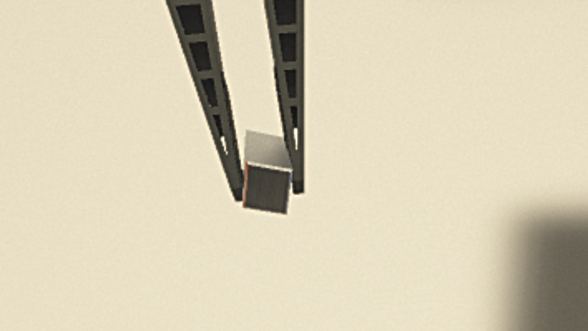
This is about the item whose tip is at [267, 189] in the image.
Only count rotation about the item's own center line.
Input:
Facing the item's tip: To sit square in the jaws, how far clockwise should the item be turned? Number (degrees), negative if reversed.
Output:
-17
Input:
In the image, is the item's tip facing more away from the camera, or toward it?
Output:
Toward
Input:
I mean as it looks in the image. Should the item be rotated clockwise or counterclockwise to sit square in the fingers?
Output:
Counterclockwise
